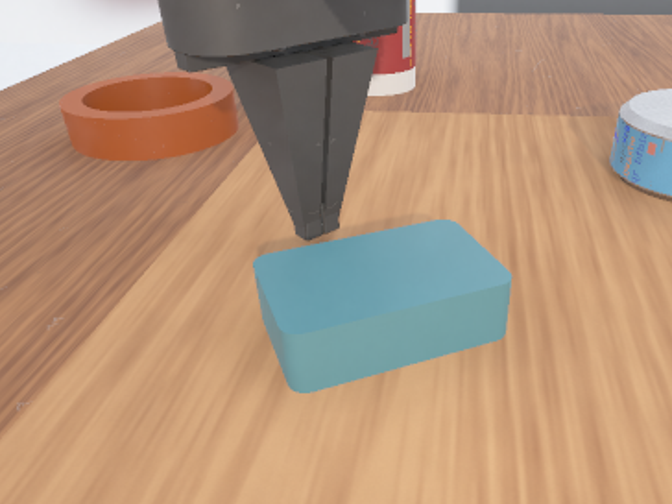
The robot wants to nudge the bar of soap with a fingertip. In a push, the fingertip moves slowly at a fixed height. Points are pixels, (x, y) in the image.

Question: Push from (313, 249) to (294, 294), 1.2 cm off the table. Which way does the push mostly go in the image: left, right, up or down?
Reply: down

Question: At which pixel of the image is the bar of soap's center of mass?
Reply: (381, 296)

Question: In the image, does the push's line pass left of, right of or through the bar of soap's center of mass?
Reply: Left of it

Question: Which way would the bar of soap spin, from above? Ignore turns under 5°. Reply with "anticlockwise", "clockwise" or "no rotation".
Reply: anticlockwise
